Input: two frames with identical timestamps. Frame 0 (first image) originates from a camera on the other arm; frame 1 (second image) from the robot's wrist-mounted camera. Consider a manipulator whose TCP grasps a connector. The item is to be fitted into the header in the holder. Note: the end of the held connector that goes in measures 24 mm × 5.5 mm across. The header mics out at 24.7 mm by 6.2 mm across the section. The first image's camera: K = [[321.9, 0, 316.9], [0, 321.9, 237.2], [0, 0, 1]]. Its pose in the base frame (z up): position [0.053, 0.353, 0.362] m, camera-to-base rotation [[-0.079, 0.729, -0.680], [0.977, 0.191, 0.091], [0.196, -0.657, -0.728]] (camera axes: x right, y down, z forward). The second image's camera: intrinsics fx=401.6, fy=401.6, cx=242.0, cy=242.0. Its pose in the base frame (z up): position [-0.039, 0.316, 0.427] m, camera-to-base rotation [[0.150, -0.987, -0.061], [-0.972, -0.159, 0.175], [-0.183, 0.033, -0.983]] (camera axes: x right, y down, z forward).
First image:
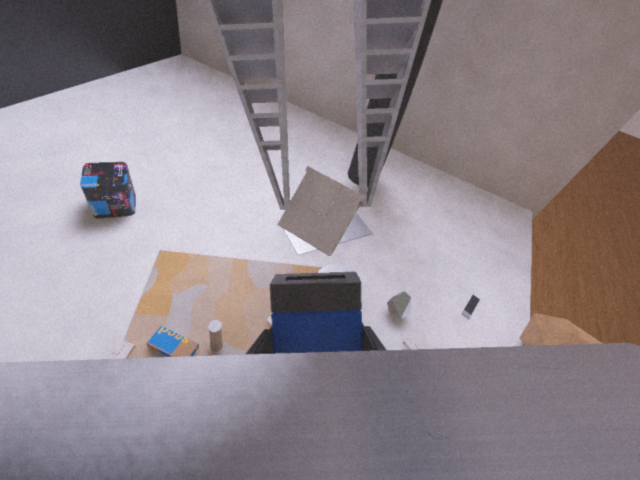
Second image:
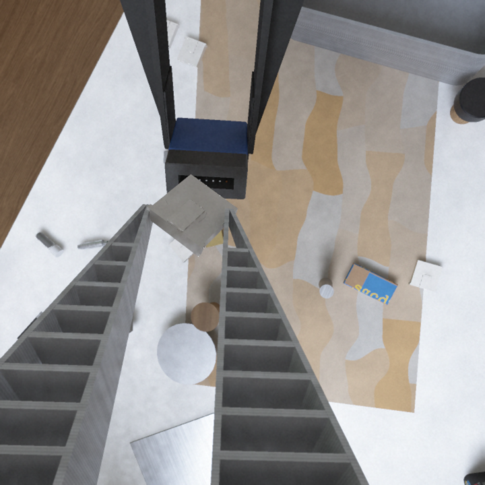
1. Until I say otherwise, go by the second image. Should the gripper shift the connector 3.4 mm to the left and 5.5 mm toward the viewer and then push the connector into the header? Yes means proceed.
No. That move goes the wrong way. Swing the connector's back end 31° to the right and 5° toward the viewer, pivoting on its leading end. Roll it 16° anticlockwise, as seen from its back end. Shift the connector 3.4 mm to the left and 5.5 mm away from the viewer. Then push it straight in.
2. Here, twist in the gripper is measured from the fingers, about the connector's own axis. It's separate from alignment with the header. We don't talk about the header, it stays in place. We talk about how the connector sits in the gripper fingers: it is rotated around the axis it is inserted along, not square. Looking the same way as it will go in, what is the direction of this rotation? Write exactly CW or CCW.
CW
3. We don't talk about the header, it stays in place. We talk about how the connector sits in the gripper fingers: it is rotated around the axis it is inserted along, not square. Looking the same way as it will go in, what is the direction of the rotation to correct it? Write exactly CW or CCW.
CCW
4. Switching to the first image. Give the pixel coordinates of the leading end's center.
(303, 240)
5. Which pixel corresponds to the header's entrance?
(315, 277)
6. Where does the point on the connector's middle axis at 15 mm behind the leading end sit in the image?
(322, 207)
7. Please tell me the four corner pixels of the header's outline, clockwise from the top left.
(286, 276), (344, 274), (345, 278), (284, 280)
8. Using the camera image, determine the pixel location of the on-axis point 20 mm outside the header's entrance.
(313, 229)
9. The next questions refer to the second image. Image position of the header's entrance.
(206, 182)
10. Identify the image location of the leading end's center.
(213, 195)
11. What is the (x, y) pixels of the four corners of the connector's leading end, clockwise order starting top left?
(191, 173), (238, 208), (234, 216), (188, 182)
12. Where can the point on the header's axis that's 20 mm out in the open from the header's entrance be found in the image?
(203, 210)
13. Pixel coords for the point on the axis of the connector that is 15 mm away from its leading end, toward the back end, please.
(190, 215)
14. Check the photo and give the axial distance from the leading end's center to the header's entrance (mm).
16.2
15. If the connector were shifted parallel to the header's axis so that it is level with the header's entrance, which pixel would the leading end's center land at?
(215, 172)
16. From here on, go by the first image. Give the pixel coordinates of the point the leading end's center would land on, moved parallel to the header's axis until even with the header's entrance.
(305, 281)
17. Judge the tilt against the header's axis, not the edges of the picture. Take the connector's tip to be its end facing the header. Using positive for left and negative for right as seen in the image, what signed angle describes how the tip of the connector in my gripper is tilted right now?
32°
